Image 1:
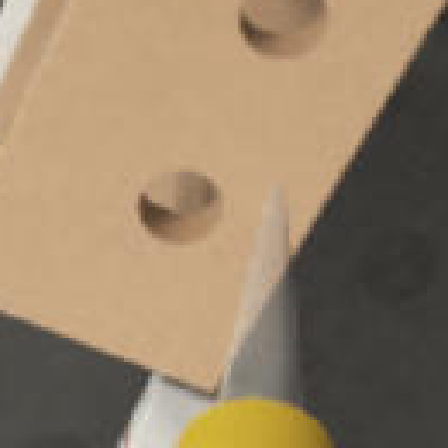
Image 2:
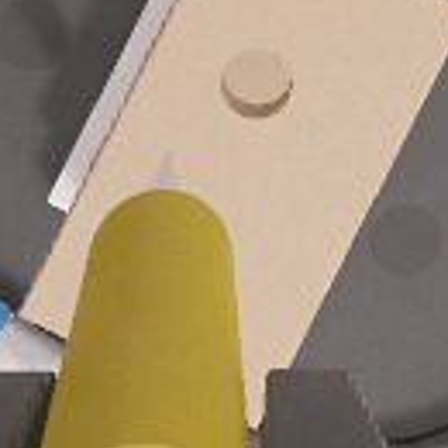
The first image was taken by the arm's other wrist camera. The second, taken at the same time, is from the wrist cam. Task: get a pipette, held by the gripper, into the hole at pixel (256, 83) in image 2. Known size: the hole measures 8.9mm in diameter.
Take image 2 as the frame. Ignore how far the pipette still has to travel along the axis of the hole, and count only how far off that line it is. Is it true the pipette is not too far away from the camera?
No
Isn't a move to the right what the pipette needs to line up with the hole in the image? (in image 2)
Yes
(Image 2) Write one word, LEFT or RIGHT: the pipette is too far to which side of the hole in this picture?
LEFT
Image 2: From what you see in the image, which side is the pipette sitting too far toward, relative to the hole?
The left
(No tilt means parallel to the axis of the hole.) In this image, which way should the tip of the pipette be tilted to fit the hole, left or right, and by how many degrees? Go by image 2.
Right, 3 degrees
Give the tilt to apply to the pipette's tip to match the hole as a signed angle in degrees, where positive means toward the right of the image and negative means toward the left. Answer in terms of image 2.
+3°
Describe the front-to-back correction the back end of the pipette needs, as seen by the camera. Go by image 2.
Leaning away from the camera
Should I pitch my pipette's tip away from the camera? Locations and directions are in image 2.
No.
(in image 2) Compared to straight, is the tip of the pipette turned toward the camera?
No
